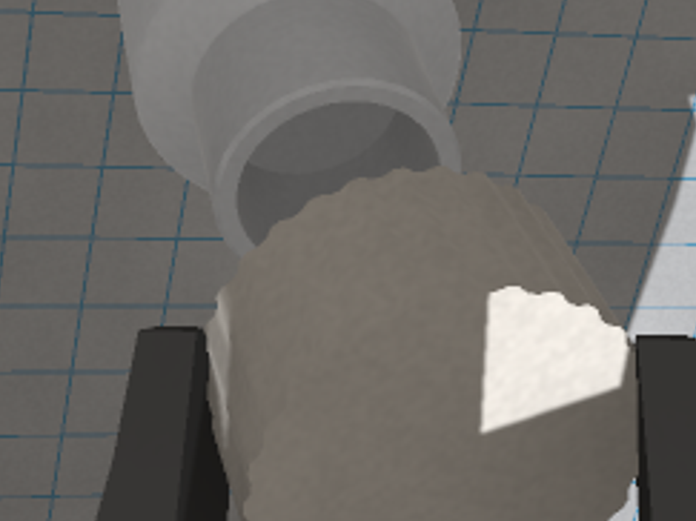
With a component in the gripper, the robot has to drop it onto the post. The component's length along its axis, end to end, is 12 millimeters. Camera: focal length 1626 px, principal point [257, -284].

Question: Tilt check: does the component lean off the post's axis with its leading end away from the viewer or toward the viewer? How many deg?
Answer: away, 1°
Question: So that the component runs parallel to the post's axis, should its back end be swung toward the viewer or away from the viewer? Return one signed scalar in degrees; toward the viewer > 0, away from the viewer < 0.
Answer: -1
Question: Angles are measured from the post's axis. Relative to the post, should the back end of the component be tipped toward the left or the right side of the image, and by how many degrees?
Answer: Toward the left side, 5 degrees
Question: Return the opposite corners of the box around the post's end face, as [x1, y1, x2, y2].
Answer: [213, 81, 462, 288]
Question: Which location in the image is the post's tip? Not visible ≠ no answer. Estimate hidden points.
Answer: [339, 188]
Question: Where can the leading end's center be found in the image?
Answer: [391, 333]
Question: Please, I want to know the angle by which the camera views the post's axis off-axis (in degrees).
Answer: 41°
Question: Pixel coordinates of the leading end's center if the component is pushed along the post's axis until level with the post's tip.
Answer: [338, 177]
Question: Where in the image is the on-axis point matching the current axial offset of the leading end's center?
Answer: [391, 345]
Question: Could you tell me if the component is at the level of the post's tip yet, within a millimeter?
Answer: no
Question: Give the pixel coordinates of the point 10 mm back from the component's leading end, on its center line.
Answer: [443, 444]
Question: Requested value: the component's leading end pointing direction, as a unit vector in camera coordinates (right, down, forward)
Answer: [-0.25, -0.34, 0.91]
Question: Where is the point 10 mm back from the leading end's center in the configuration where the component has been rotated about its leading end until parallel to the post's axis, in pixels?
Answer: [431, 452]
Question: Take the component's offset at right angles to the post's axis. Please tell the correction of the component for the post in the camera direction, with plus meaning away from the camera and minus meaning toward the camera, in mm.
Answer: +1 mm
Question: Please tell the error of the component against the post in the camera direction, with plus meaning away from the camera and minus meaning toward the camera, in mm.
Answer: -1 mm
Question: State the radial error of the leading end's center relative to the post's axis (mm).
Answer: 1 mm
